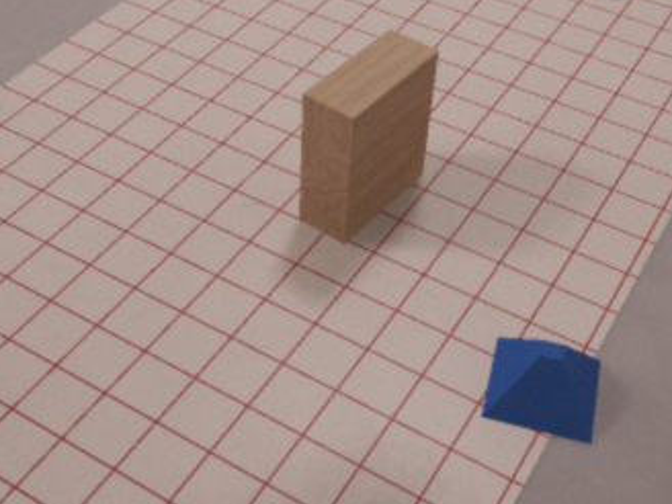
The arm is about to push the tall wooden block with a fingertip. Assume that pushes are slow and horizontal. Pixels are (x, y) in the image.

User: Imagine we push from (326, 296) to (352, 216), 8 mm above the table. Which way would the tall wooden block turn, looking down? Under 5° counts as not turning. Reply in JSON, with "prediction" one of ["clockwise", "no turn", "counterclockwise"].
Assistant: {"prediction": "no turn"}
